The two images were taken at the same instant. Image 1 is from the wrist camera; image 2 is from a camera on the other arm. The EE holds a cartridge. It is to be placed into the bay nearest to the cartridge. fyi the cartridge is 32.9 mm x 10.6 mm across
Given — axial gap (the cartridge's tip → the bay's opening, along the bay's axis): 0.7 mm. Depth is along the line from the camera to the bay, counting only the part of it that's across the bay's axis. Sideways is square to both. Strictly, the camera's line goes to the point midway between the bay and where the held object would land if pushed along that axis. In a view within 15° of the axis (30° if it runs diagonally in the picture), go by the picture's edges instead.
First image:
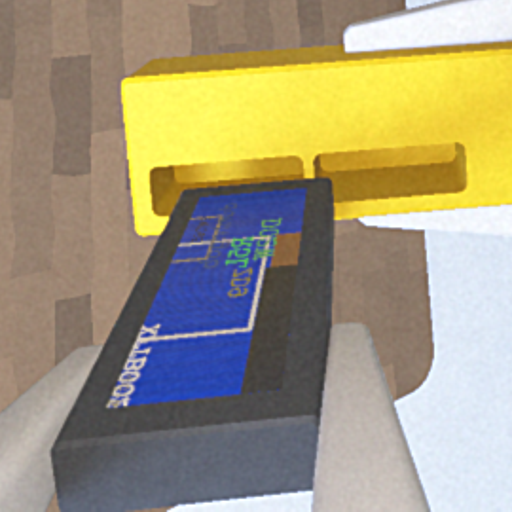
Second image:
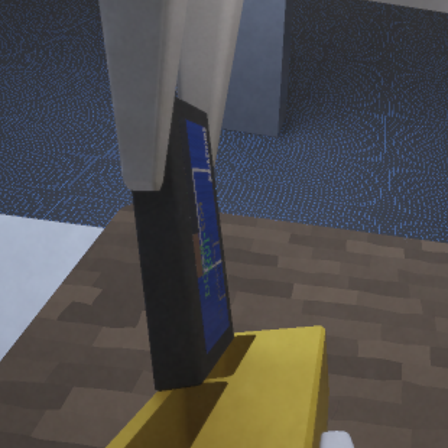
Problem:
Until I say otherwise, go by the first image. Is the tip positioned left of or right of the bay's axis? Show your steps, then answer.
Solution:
Tip at [258, 204], bay at [227, 186]
Gap along the axis ≈ 0.7 mm
Pushed straight in, it lands at [259, 202]
Its miss has a component of 35.6 px right
Scale that way ≈ 4.55 px/mm
Offset = 35.6 / 4.55 = 7.8 mm
Answer: right
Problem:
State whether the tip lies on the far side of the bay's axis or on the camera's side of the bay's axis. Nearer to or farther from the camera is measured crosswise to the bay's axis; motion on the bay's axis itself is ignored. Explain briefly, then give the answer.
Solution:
The first image: tip at [258, 204], bay at [227, 186]
The second image: tip at [199, 362], bay at [224, 354]
Let g be the gap along the axis, d the offset away from the first image's camera, and s the offset to the right in the first image
s ≈ 7.8 mm
In the first image it looks 0.8 mm out along the axis: 0.43 g + 0.9 d - 0.05 s = 0.8
In the second image it looks -0.9 mm out along the axis: 0.96 g + 0.18 d - 0.22 s = -0.9
Solving: g = 0.7 mm, d = 1.0 mm
Answer: far side
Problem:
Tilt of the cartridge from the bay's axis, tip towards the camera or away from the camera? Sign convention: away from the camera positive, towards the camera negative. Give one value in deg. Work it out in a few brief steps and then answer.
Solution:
If it were straight, the cartridge would be seen about 26° from end-on
It's seen about 29° from end-on
Its tail end leans 29 - 26 = 3° away from the camera, so its tip points towards the camera
Answer: -3
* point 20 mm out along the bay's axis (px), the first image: [206, 231]
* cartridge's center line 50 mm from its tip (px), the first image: [213, 381]
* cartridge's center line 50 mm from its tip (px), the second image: [175, 160]
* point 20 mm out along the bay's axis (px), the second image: [219, 277]
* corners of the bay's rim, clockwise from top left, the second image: [217, 337], [257, 333], [232, 376], [180, 381]
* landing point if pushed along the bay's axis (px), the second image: [200, 364]
